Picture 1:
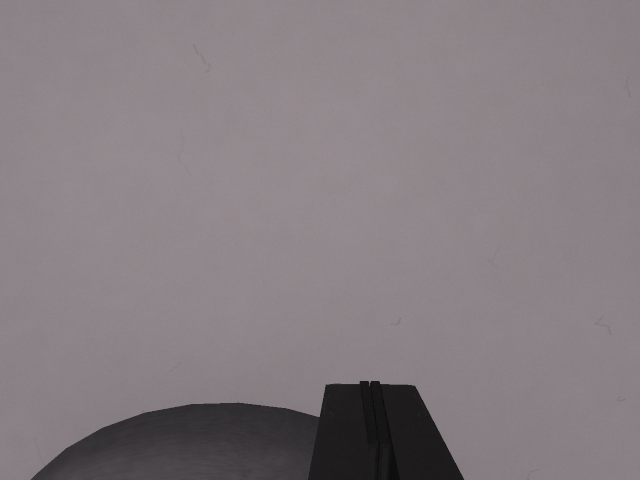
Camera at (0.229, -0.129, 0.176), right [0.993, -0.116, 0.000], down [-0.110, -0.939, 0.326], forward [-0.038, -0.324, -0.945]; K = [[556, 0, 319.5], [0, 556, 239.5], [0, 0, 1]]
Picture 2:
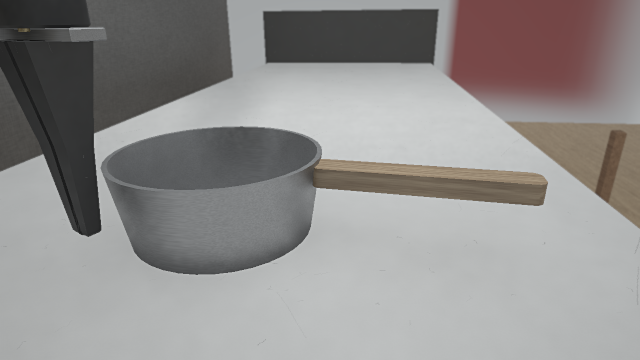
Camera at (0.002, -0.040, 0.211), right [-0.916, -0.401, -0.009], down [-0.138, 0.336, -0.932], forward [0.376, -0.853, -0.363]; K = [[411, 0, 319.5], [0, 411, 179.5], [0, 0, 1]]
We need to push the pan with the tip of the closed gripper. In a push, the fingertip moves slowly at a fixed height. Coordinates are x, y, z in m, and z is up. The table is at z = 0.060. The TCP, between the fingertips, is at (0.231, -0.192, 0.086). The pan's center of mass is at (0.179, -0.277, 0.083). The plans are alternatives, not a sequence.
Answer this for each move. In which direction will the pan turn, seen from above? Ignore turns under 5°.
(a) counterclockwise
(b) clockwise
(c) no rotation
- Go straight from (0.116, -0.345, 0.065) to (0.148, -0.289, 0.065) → b
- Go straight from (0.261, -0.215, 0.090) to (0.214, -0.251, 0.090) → c
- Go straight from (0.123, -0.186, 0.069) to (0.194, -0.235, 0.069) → b
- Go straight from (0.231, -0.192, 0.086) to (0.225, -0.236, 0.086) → b
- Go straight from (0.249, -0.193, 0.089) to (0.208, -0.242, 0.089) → c
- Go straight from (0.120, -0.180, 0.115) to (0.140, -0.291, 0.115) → a
